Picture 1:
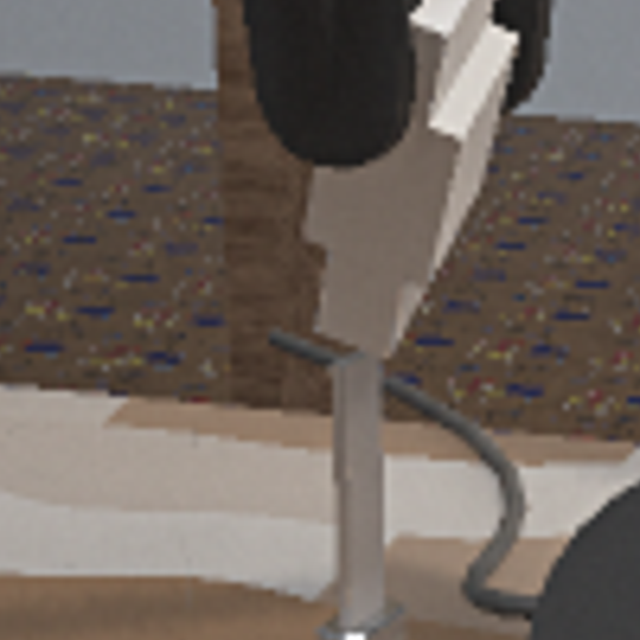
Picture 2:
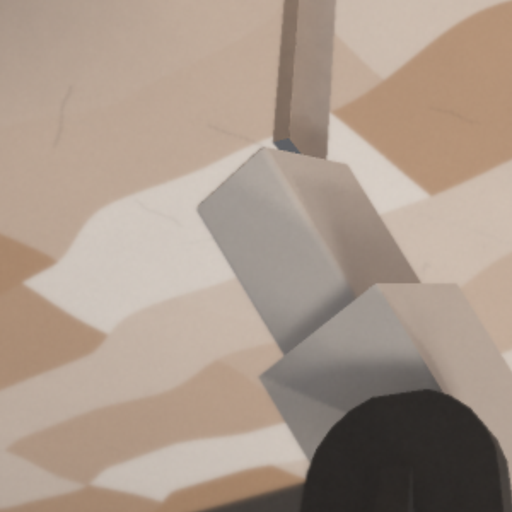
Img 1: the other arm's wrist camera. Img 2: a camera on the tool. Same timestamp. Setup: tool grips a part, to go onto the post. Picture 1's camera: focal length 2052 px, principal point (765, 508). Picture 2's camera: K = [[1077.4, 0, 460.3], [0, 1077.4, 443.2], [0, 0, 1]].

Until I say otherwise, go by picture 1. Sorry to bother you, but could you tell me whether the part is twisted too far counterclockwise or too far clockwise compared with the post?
Counterclockwise

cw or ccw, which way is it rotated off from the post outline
ccw

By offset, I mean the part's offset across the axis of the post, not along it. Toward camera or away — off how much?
4.5 mm away from the camera.

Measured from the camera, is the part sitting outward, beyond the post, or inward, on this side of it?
Outward

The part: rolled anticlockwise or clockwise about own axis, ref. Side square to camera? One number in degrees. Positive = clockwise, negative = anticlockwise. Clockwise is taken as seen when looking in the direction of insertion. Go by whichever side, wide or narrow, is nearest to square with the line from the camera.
13

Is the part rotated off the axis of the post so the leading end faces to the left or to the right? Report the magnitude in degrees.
left, 8°

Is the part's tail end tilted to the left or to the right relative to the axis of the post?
right

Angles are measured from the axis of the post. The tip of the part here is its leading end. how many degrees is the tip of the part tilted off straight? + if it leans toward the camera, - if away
-34°

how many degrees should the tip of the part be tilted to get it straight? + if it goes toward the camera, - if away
+34°

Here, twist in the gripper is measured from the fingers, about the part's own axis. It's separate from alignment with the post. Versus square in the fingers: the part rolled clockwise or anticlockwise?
anticlockwise
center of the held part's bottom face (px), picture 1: (375, 301)
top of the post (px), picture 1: (355, 356)
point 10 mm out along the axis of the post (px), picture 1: (354, 288)
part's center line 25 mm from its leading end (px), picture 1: (399, 185)
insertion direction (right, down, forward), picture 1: [-0.06, 0.92, 0.39]
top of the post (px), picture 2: (299, 163)
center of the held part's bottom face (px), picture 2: (274, 184)
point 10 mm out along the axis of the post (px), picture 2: (294, 234)
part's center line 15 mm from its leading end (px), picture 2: (341, 293)
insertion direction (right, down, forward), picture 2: [0.00, -0.93, 0.38]
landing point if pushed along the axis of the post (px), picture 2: (278, 137)
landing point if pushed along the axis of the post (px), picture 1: (376, 345)

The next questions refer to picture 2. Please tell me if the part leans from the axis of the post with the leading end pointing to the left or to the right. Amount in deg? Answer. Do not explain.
left, 34°
